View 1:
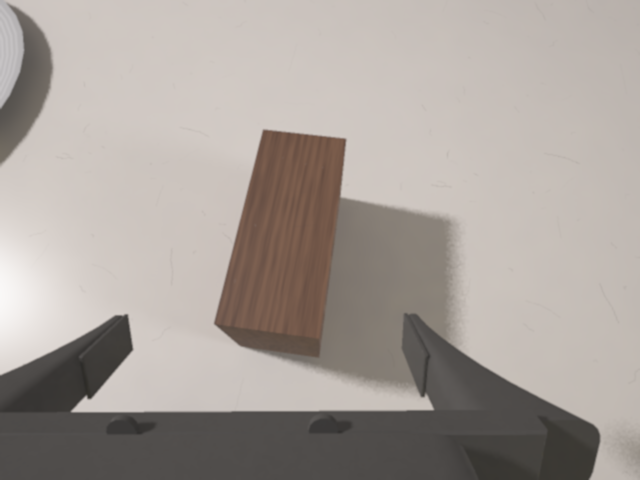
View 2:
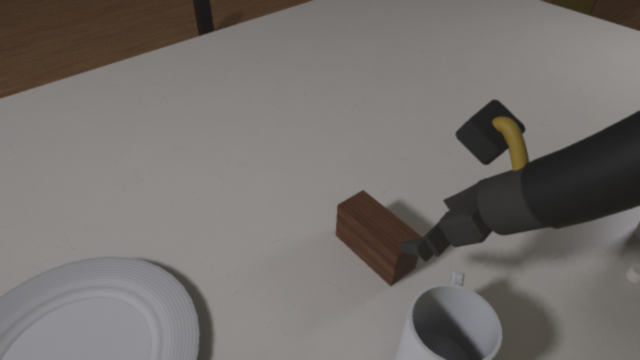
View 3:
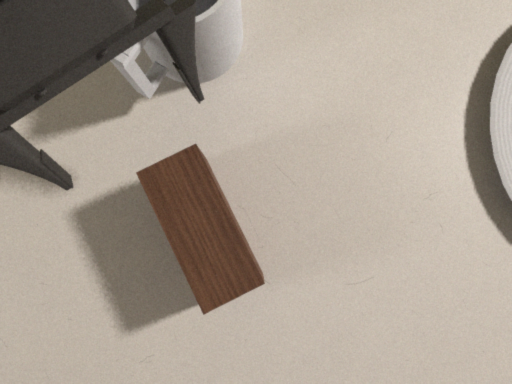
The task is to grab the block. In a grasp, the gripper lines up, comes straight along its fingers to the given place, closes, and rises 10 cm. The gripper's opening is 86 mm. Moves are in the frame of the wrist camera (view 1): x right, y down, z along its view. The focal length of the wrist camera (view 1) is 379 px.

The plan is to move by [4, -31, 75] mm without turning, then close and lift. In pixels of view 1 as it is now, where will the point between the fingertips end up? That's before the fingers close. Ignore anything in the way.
[294, 235]

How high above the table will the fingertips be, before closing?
45 mm

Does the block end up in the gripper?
Yes.

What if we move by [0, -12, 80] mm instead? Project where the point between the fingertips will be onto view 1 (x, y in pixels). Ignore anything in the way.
[288, 272]

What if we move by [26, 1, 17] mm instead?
[346, 324]

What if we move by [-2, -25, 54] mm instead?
[279, 248]

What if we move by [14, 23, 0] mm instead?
[312, 402]
